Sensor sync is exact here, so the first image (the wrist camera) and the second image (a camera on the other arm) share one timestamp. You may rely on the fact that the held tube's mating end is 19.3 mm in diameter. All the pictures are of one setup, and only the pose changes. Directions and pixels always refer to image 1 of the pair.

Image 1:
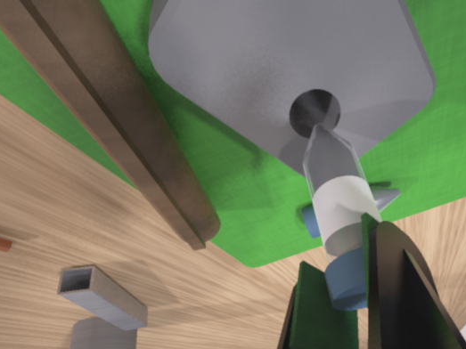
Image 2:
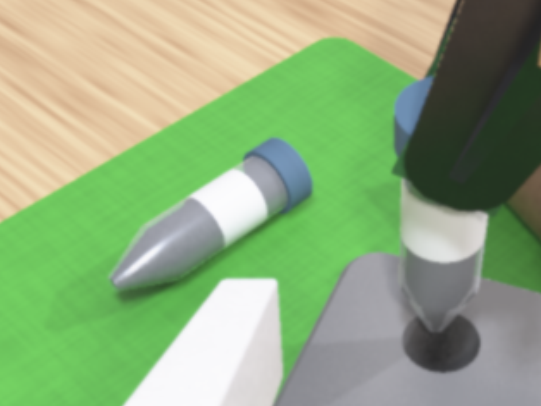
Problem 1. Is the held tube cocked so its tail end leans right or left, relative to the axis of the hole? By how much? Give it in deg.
0°

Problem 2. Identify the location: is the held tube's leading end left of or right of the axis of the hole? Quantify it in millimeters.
0.0 mm

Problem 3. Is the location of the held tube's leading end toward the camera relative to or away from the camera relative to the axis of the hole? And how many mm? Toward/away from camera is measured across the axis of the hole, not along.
away, 2.2 mm

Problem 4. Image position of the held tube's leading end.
x=319, y=128

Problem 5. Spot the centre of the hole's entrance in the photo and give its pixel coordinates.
x=315, y=115

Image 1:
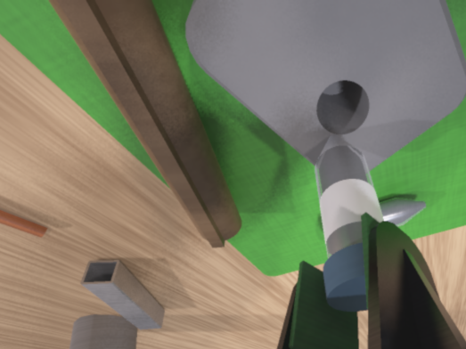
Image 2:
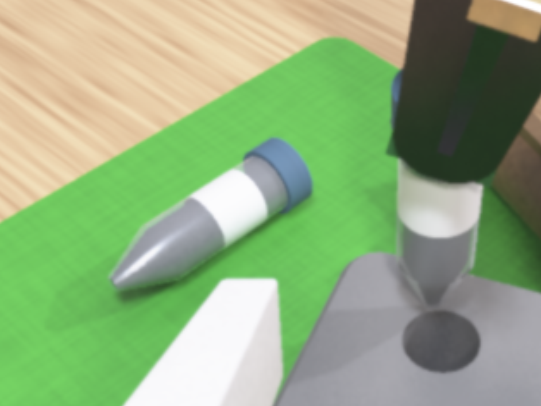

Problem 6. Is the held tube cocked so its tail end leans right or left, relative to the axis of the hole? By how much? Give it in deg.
0°

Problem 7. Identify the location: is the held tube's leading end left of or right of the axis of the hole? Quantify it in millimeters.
left, 6.1 mm

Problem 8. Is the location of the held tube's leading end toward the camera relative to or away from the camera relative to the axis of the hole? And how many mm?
away, 9.2 mm

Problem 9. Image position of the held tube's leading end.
x=334, y=140

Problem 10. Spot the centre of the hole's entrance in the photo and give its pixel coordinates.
x=343, y=109

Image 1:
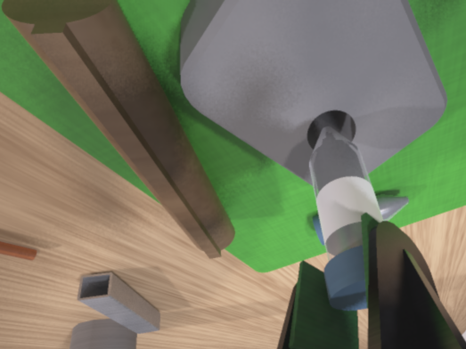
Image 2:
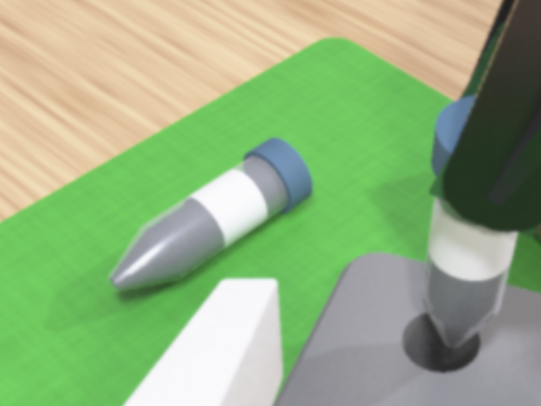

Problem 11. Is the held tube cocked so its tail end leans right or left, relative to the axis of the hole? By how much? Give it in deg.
left, 2°

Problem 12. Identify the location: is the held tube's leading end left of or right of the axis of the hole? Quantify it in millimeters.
left, 1.4 mm

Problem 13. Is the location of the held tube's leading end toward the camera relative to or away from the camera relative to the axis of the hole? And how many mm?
toward, 2.7 mm

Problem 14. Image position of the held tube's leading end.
x=327, y=132

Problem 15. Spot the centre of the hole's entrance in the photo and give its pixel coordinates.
x=331, y=134

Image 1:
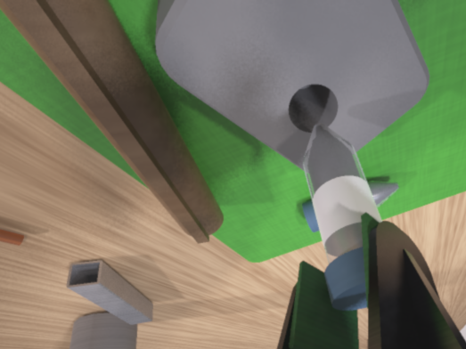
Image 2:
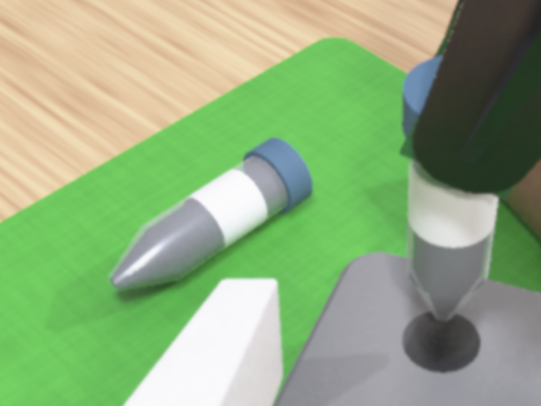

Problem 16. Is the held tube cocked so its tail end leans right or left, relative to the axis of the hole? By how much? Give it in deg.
0°

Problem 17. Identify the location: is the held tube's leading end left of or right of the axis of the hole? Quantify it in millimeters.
0.0 mm

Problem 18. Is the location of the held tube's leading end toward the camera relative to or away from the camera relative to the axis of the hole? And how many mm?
0.0 mm

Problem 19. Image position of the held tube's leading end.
x=319, y=128

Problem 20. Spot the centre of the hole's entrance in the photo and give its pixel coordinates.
x=313, y=110

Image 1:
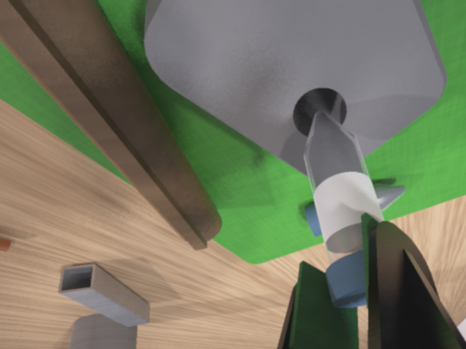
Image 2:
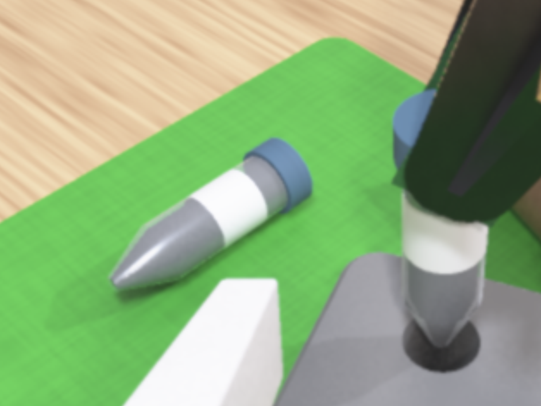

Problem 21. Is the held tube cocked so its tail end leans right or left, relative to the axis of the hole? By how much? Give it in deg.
left, 1°

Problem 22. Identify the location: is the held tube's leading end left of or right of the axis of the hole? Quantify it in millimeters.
right, 0.1 mm

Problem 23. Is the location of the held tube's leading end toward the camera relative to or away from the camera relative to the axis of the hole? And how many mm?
away, 0.2 mm

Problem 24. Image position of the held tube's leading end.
x=320, y=116

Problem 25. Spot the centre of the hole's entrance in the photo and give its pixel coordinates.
x=320, y=115
